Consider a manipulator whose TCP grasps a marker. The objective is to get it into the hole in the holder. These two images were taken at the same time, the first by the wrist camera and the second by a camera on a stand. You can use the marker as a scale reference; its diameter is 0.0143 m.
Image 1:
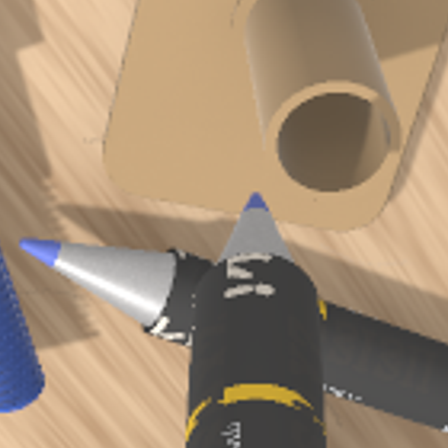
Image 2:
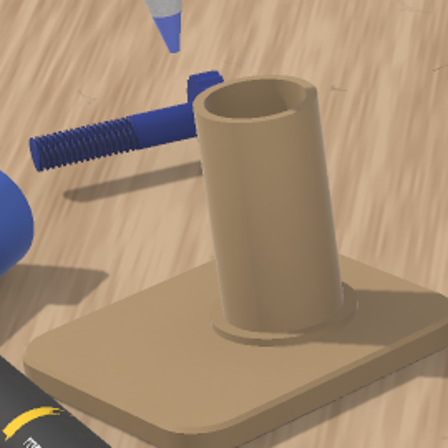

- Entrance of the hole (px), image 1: (333, 143)
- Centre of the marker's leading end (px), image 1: (256, 197)
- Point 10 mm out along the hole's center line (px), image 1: (343, 182)
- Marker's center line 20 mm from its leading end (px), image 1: (256, 287)
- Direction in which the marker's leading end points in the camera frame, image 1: [0.00, -0.55, 0.84]
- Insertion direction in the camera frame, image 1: [-0.09, -0.55, 0.83]
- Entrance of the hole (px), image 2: (255, 98)
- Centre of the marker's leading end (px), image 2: (174, 51)
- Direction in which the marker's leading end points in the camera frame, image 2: [0.13, 0.89, 0.44]
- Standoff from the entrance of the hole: 7 mm
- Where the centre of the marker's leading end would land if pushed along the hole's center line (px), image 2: (181, 96)
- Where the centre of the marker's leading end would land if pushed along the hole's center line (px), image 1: (251, 169)

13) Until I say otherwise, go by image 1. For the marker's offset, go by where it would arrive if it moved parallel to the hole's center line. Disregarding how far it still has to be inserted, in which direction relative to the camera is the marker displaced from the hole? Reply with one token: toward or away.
away

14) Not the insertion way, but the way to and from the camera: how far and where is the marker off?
1 mm too far from the camera

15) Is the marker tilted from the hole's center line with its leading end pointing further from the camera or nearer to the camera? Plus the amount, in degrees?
1° further

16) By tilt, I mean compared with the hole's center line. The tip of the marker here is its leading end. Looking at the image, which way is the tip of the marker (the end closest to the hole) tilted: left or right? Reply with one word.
right

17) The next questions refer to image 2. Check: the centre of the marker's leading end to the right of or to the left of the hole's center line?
Left

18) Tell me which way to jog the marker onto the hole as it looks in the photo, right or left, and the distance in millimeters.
Right, 10 millimeters
